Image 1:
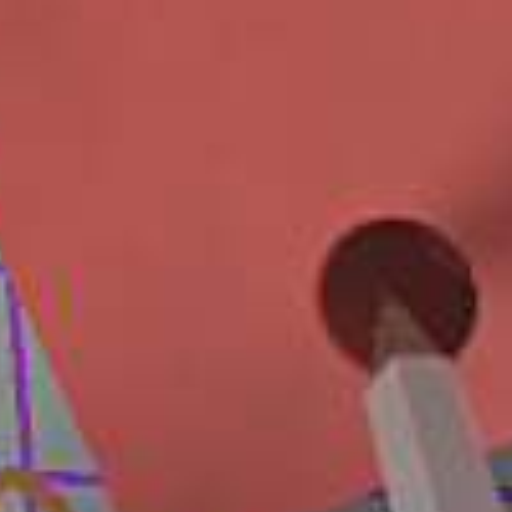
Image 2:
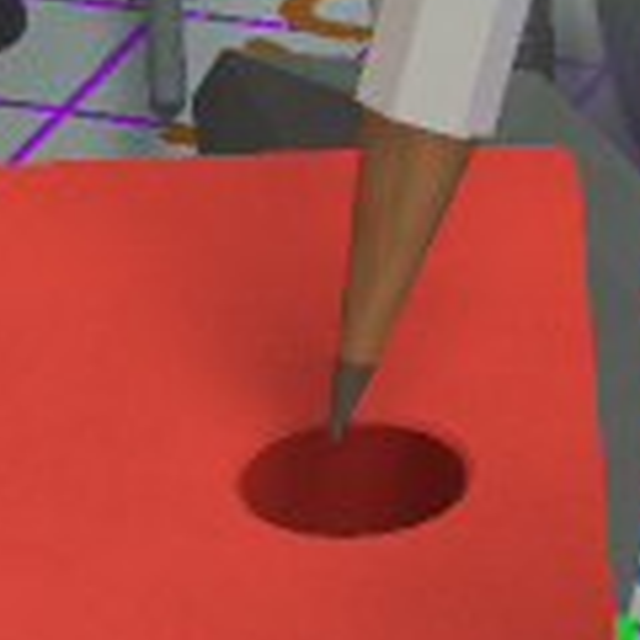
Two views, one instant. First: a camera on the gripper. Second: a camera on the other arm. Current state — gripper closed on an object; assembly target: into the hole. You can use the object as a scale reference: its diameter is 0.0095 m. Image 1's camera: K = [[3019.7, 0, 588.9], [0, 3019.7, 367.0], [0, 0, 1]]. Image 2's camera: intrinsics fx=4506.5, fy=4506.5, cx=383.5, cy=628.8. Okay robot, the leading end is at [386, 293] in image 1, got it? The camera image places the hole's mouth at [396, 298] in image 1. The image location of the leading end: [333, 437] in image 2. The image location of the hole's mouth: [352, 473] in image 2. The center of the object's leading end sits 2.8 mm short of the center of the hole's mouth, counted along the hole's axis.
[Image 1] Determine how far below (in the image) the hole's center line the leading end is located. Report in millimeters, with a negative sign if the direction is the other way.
-1.2
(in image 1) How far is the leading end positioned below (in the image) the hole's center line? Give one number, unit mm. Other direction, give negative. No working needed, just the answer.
-1.2
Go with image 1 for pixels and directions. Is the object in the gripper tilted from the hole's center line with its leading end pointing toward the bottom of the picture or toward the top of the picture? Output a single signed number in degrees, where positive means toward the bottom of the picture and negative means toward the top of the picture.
-10
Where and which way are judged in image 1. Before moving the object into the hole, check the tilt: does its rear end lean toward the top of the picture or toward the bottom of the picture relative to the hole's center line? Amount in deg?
Down, 10 degrees
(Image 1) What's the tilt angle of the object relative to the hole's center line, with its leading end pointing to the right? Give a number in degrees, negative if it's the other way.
-22
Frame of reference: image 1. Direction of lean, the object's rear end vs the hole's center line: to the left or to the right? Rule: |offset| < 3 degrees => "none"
Right
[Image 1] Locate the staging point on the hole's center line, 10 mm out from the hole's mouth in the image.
[368, 324]
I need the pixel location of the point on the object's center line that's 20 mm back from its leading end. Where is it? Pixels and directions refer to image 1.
[412, 384]
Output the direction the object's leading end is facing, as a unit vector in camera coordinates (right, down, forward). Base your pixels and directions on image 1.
[-0.18, -0.43, 0.89]
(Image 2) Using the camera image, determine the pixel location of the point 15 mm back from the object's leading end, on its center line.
[392, 228]
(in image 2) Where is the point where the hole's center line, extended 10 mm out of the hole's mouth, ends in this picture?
[345, 345]
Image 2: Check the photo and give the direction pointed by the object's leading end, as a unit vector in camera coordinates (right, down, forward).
[-0.27, 0.93, 0.27]
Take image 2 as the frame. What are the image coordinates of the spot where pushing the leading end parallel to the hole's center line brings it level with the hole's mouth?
[335, 472]
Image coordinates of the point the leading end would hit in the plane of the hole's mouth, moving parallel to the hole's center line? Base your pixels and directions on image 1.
[394, 286]
